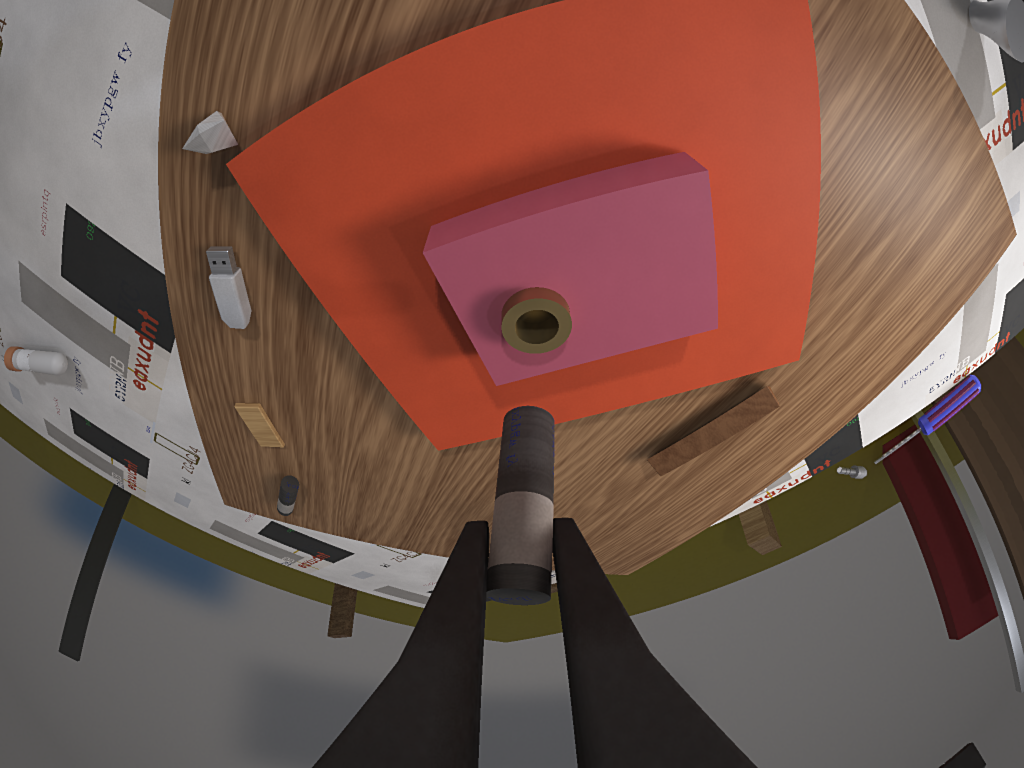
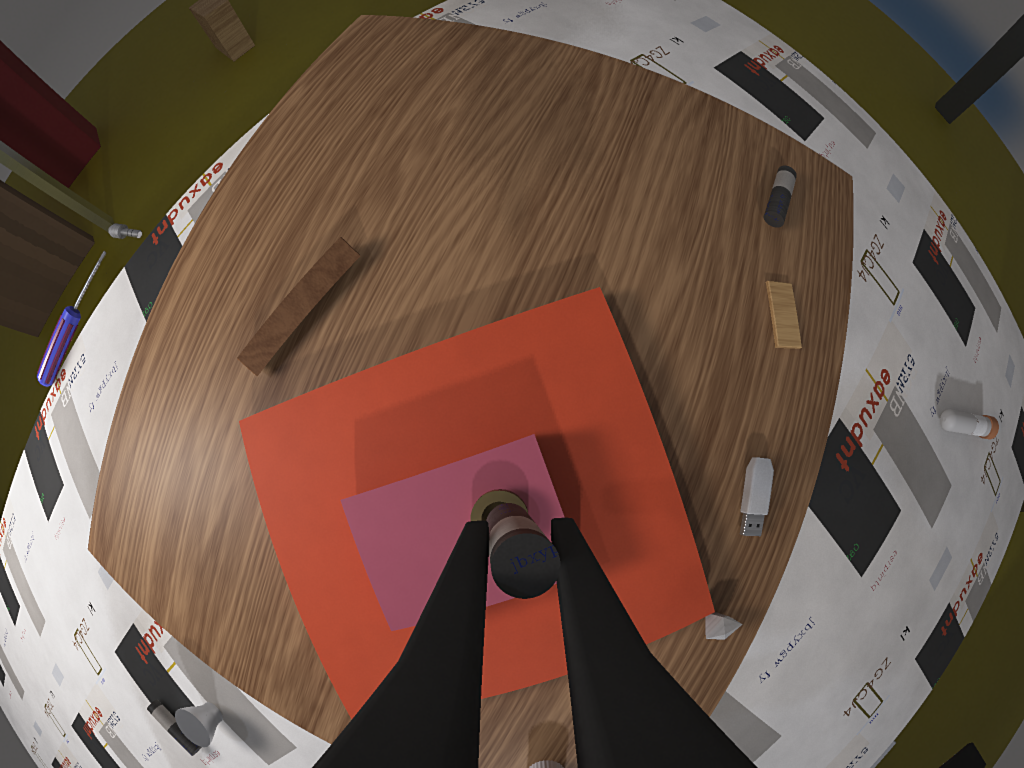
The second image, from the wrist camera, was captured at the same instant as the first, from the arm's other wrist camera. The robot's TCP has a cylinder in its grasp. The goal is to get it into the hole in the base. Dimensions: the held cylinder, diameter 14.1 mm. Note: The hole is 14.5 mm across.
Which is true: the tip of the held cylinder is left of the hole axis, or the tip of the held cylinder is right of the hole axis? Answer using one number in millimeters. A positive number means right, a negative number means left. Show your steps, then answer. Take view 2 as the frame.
Tip at (508, 524), hole at (499, 519)
Gap along the axis ≈ 36.2 mm
Pushed straight in, it lands at (510, 509)
Its miss has a component of 10.8 px right
Scale that way ≈ 2.52 px/mm
Offset = 10.8 / 2.52 = 4.3 mm
Answer: +4.3
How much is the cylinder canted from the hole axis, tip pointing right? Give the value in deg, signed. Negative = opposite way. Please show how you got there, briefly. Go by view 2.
Tip at (508, 524)
30 mm back along its center line: (517, 546)
If it were straight, that would be at (505, 546)
The difference has a component of 11.4 px right
At about 4.11 px/mm, that's 11.4 / 4.11 = 2.8 mm
Its tail end leans asin(2.8 / 30) = 5° that way, so its tip points left
Answer: -5
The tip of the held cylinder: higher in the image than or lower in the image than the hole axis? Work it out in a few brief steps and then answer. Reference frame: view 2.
Tip at (508, 524), hole at (499, 519)
Gap along the axis ≈ 36.2 mm
Pushed straight in, it lands at (510, 509)
Its miss has a component of 10.4 px up in the image
Scale that way ≈ 2.45 px/mm
Offset = 10.4 / 2.45 = 4.2 mm
Answer: higher
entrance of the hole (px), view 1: (536, 327)
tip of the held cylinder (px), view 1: (529, 422)
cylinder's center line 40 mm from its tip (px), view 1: (520, 561)
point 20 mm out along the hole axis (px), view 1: (541, 370)
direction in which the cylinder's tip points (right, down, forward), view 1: [0.07, -0.72, 0.69]
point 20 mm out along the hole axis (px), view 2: (497, 528)
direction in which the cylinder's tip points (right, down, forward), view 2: [-0.08, 0.15, 0.99]
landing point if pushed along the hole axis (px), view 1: (523, 337)
